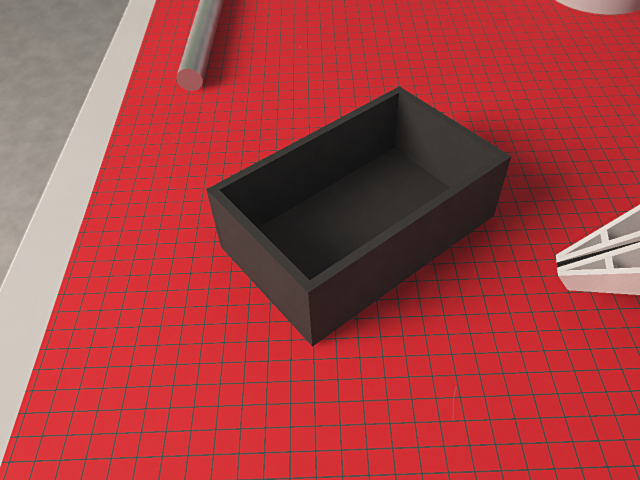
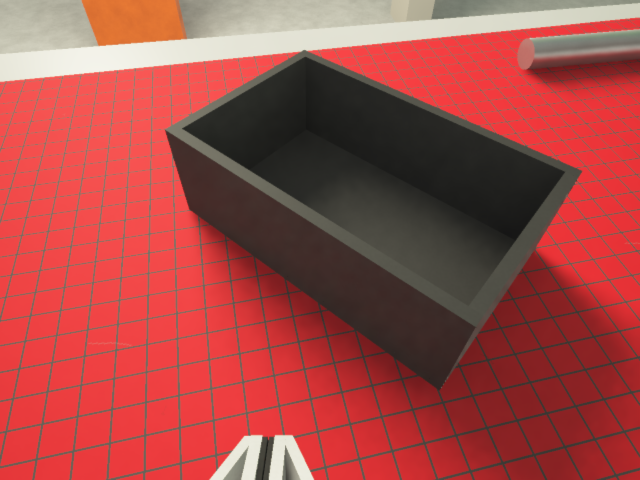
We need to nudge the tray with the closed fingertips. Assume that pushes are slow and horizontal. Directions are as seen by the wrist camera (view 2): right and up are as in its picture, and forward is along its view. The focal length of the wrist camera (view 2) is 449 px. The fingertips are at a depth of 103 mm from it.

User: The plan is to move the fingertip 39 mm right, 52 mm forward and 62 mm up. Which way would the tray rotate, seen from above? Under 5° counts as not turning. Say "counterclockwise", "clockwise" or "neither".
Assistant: counterclockwise

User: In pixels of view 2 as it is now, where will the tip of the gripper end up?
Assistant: (397, 203)

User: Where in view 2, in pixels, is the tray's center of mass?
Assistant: (359, 202)

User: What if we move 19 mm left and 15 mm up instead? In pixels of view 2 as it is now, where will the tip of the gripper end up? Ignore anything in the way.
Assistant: (185, 389)

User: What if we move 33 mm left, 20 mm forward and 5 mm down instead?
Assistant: (157, 437)
